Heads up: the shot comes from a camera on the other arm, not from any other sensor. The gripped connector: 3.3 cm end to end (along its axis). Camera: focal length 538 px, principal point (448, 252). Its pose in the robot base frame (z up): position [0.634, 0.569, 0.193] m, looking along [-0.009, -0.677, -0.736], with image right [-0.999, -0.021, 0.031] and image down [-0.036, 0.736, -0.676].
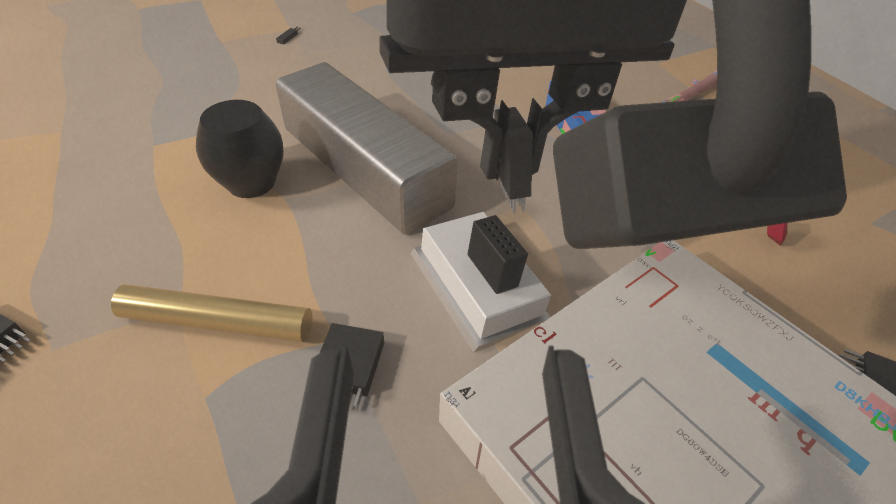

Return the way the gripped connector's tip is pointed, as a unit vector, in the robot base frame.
[-0.11, 0.15, -0.98]
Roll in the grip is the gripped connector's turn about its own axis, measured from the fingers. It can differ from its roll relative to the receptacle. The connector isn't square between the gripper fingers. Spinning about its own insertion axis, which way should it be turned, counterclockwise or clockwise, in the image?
counterclockwise
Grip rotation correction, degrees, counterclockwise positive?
+8°
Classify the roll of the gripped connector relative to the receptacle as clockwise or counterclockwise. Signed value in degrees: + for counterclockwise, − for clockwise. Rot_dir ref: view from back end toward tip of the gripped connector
-18
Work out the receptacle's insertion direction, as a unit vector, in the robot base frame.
[0.07, 0.04, -1.00]
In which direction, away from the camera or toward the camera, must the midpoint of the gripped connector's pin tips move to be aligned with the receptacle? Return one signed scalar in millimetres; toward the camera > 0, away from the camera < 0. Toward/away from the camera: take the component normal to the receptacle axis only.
+2.3
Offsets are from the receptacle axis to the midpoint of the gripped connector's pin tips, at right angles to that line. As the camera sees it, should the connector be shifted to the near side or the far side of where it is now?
the near side
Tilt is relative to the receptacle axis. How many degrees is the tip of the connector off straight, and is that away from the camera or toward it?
4°, toward the camera
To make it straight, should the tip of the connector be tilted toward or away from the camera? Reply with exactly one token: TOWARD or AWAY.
AWAY
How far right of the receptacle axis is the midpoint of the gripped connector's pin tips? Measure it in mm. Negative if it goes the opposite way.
+1.2
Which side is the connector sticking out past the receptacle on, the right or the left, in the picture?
right
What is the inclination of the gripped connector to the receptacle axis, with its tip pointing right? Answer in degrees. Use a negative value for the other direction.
+12
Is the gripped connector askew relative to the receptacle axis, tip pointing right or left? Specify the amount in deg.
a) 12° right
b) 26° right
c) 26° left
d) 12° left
a
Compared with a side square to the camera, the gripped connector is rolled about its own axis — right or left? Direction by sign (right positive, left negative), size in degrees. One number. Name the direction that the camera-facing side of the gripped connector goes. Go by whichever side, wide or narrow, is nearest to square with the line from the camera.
+15
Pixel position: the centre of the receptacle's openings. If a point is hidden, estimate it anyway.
(500, 236)
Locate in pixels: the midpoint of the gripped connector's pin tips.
(512, 199)
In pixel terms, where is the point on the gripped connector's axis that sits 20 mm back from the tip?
(512, 152)
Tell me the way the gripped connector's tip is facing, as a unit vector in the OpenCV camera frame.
[0.07, 0.78, 0.62]
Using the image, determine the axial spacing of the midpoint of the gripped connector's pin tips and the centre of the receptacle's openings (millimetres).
18.6 mm
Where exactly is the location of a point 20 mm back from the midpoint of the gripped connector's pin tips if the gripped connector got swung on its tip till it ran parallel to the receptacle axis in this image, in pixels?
(523, 156)
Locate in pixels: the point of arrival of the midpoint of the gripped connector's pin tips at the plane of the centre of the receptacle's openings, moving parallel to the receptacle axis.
(504, 233)
